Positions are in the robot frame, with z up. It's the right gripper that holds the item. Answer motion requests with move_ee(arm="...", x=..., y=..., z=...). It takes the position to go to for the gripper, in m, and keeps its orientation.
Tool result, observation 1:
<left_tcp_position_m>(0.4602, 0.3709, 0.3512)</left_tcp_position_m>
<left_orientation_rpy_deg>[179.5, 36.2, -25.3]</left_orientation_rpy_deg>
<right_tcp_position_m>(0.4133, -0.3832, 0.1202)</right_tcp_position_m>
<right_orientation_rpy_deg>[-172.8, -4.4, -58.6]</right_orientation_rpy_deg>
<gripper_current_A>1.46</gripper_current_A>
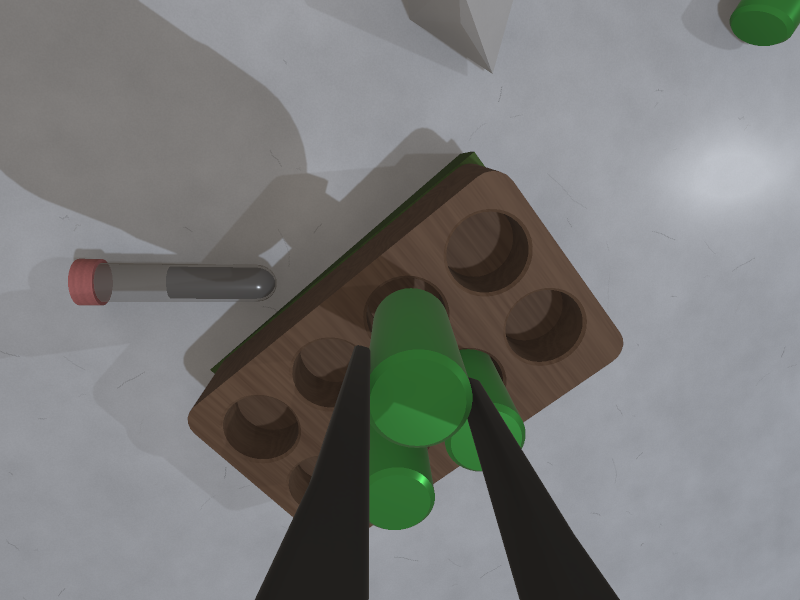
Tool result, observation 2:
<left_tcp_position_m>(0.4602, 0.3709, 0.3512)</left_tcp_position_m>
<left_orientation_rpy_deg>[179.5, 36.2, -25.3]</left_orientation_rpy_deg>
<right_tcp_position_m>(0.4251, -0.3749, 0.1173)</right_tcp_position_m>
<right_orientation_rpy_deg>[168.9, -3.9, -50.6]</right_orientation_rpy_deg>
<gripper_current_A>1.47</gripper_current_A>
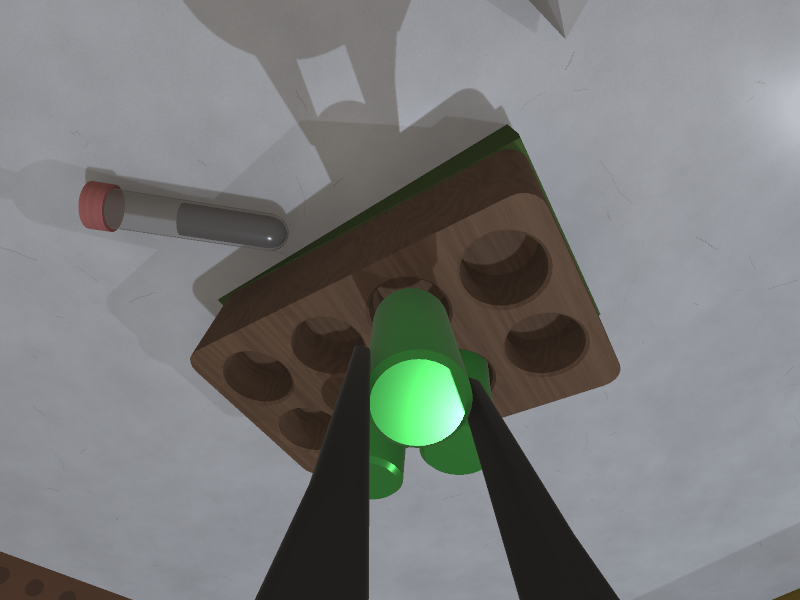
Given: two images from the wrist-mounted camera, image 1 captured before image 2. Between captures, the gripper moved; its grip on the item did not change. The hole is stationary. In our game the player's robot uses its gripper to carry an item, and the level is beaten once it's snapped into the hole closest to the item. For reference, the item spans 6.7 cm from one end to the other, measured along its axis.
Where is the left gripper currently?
(0.4602, 0.3709, 0.3512)
